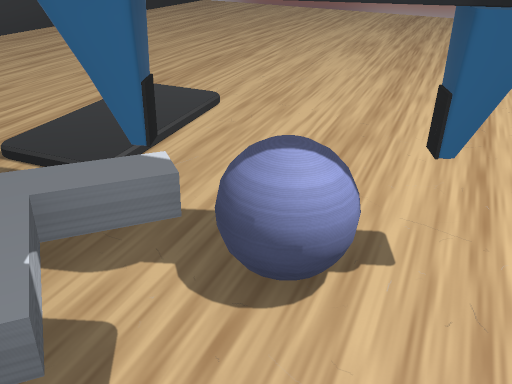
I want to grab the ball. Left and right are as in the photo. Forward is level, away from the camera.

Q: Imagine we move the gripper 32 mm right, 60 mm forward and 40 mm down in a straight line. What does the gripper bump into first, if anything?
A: Nothing
